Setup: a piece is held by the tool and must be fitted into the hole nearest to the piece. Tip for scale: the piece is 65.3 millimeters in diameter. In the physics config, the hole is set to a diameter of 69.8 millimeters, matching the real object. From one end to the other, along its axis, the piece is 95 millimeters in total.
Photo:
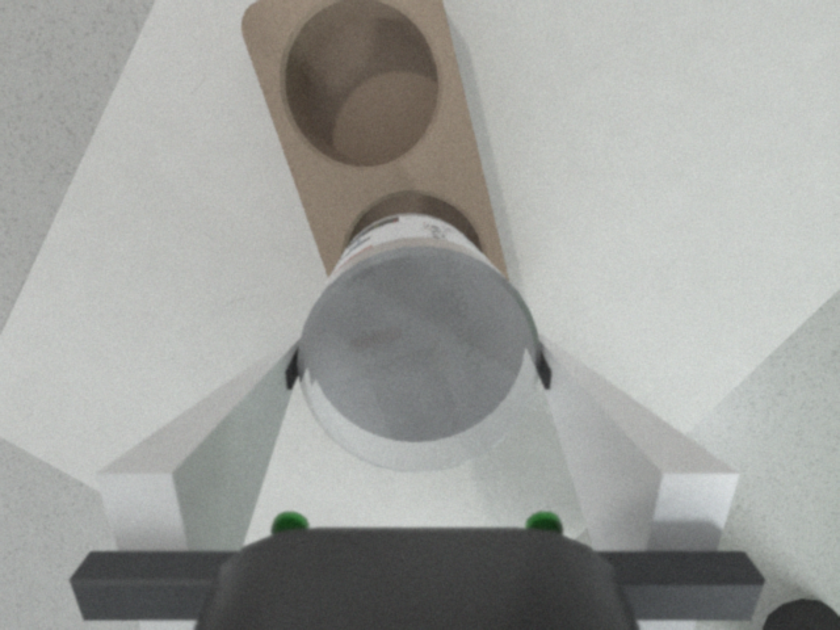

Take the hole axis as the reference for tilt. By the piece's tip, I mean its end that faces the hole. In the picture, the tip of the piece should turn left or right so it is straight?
right

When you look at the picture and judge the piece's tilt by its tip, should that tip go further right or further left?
The tip should go further right.

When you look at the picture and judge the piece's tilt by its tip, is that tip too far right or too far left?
The tip is too far left.

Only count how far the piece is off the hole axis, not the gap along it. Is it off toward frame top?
No

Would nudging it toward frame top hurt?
No

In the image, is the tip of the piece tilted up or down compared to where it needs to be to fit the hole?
down

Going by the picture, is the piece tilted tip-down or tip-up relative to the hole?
tip-down
